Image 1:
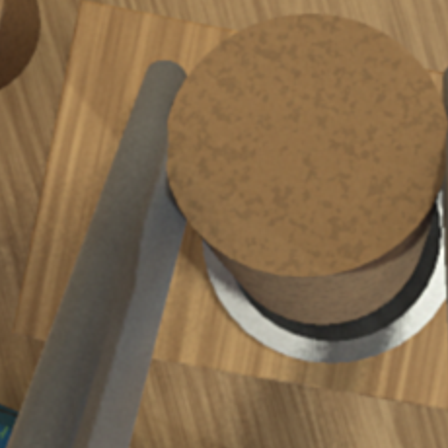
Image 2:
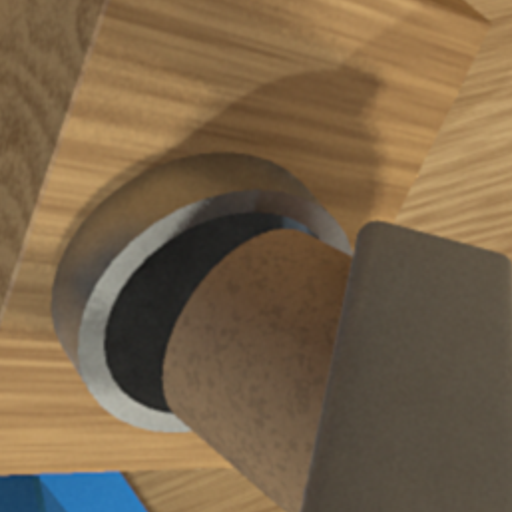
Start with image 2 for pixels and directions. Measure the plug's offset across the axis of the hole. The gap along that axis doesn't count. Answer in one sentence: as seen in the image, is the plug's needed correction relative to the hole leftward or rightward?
Its needed correction is leftward.
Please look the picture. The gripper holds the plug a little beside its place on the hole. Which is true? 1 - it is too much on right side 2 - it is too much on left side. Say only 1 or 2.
1
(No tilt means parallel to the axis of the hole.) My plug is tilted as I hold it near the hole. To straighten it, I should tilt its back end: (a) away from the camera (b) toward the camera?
b
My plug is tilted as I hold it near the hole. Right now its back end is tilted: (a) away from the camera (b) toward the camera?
a
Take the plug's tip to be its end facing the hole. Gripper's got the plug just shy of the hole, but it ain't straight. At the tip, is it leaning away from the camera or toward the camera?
Toward
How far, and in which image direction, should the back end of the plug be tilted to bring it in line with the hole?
16° to the left
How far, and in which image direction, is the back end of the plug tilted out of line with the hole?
16° to the right
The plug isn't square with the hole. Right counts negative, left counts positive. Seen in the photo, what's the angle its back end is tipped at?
-16°
